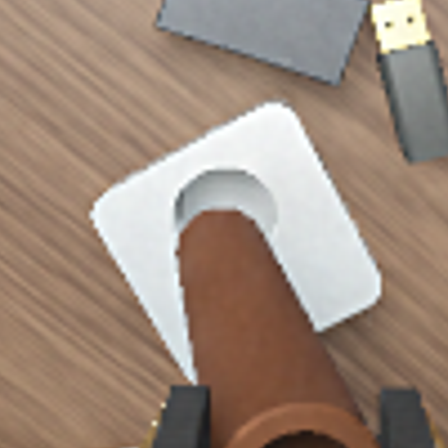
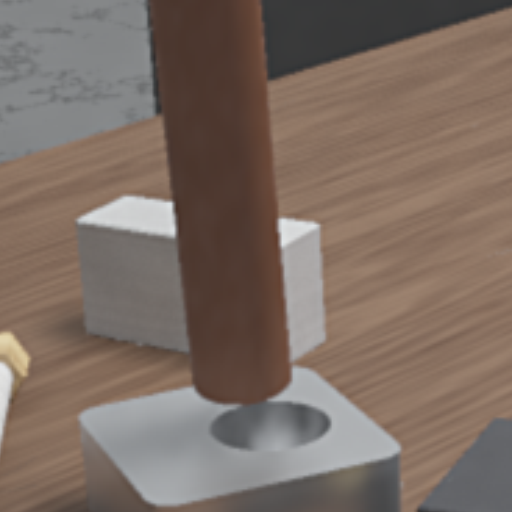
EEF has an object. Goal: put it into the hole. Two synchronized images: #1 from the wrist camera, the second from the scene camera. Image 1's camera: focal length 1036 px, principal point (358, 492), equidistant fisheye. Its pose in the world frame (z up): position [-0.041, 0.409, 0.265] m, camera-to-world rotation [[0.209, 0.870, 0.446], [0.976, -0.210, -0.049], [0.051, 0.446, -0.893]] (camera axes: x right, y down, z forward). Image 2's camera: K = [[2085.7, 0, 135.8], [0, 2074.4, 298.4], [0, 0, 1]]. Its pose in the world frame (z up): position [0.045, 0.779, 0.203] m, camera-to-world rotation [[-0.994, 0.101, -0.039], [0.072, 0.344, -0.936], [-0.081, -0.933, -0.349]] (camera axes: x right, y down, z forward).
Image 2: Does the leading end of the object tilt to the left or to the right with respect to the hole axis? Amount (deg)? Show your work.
Leading end at (242, 379)
50 mm back along its center line: (221, 165)
If it were straight, that would be at (226, 151)
The difference has a component of 6.3 px to the left
At about 5.03 px/mm, that's 6.3 / 5.03 = 1.3 mm
Its tail end leans asin(1.3 / 50) = 1° that way, so its leading end points to the right
Answer: 1° right

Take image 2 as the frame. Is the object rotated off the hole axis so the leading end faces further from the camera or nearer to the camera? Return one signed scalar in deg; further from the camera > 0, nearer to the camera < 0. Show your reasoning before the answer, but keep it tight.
If it were straight, the object would be seen about 67° from end-on
It's seen about 59° from end-on
Its tail end leans 67 - 59 = 8° nearer to the camera, so its leading end points further from the camera
Answer: +8
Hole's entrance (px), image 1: (225, 220)
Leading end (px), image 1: (221, 252)
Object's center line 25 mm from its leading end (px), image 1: (230, 279)
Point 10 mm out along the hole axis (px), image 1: (221, 228)
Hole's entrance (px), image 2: (270, 425)
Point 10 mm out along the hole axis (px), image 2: (267, 382)
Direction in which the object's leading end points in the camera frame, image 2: [0.11, 0.87, 0.48]
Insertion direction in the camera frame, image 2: [0.08, 0.93, 0.35]
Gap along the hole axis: 10.7 mm
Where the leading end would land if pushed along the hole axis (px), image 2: (245, 425)
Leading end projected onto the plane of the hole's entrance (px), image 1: (224, 241)

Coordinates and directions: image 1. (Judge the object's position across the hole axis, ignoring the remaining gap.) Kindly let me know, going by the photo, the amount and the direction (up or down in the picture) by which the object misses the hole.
Down, 5.3 mm

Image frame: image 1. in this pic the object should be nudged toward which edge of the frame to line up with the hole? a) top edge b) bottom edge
a
